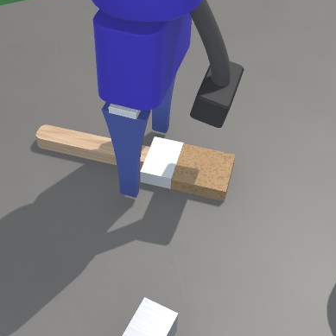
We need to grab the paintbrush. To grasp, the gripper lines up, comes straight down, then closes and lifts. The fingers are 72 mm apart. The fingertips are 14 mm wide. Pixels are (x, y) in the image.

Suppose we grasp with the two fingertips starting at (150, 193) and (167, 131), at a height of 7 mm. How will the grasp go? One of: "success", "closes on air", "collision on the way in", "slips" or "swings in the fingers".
success
